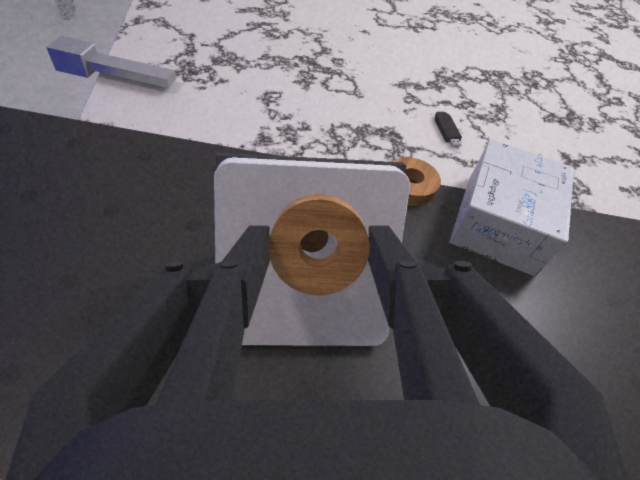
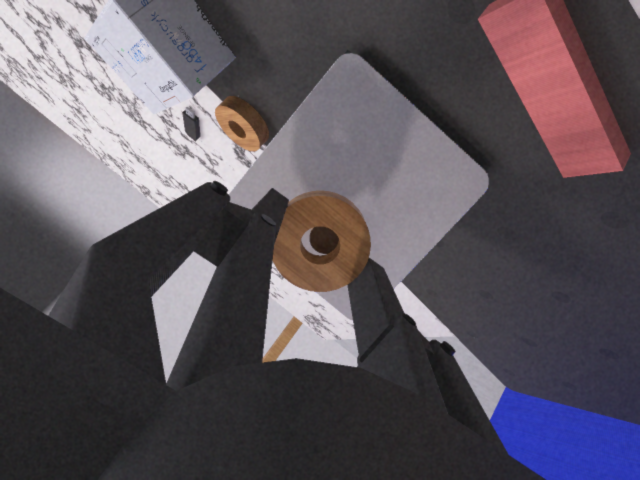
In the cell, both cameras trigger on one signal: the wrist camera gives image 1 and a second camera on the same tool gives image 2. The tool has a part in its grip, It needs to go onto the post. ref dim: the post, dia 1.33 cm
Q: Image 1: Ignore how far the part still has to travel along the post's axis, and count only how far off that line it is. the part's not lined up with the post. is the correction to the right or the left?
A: to the left
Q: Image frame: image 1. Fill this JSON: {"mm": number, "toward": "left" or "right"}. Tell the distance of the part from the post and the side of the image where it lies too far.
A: {"mm": 2, "toward": "right"}
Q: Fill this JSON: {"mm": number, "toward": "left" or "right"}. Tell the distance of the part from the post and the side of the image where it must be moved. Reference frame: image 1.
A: {"mm": 2, "toward": "left"}
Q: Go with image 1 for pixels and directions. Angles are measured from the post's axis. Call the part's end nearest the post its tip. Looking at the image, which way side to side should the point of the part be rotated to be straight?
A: Left
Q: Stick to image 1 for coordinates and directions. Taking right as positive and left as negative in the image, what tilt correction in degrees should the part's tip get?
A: -4.1°
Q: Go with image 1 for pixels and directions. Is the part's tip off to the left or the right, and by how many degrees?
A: The right, 4.1°
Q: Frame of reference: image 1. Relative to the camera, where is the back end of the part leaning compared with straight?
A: Toward the camera
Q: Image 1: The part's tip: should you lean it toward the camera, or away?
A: toward
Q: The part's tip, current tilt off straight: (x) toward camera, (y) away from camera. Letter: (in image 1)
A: y
